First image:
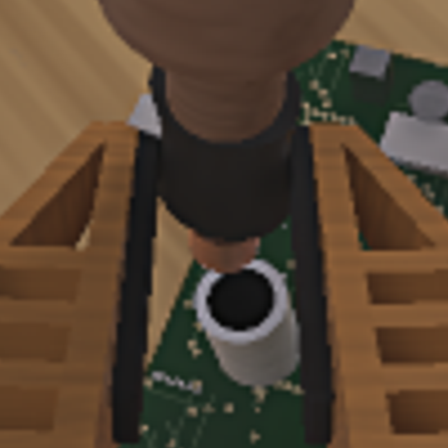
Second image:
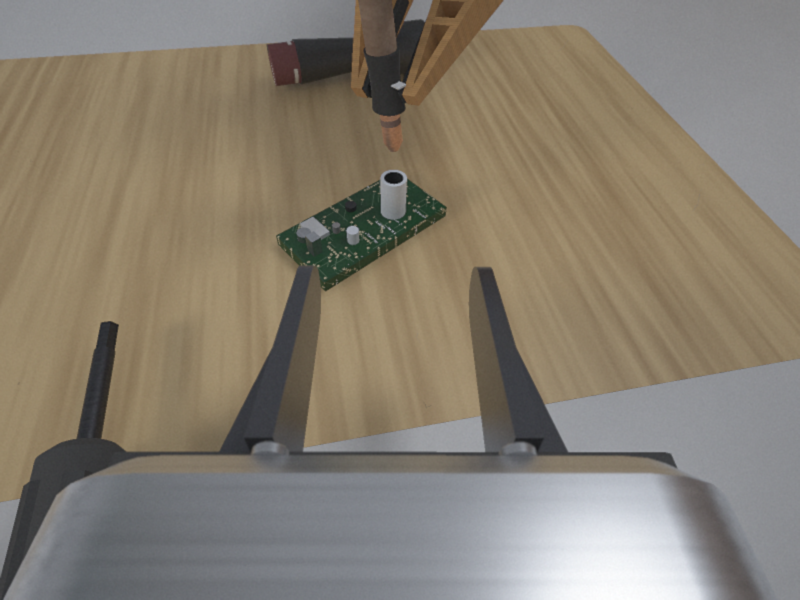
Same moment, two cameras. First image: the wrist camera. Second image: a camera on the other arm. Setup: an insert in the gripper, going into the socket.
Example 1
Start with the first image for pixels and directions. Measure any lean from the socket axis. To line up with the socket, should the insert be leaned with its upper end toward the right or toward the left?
Its upper end should be leaned toward the left.
